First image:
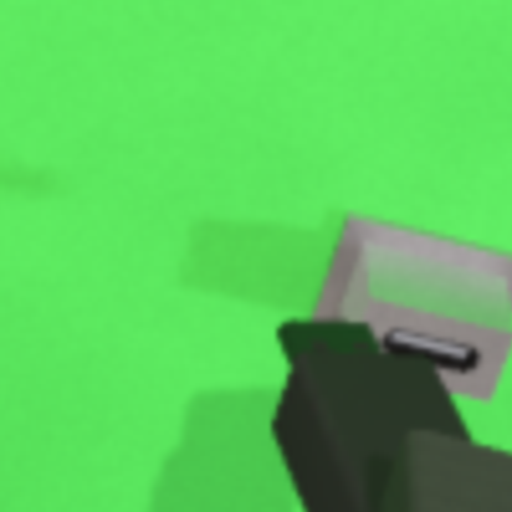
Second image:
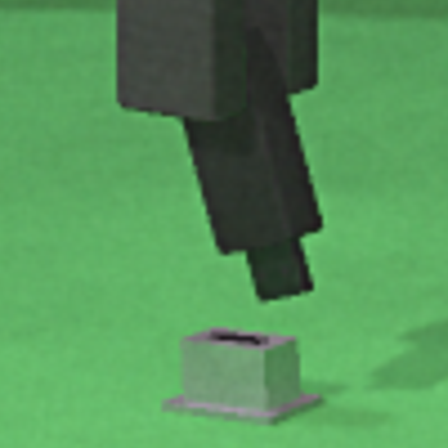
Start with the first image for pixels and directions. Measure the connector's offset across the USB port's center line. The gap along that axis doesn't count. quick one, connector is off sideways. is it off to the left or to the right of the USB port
to the left
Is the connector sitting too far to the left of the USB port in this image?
Yes
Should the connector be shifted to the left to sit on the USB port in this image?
No
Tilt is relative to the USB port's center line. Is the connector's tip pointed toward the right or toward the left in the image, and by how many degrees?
Toward the left, 14°
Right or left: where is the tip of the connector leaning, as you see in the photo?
left
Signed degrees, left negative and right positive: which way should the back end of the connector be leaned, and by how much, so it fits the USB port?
-14°
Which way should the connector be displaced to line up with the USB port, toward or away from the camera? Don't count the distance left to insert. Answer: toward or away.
away
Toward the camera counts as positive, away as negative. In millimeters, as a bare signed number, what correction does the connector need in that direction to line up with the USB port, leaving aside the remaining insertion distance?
-8.9
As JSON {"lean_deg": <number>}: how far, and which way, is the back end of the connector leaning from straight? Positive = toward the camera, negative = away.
{"lean_deg": -6}
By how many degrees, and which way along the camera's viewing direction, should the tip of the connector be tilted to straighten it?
6° away from the camera
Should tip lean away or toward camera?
away
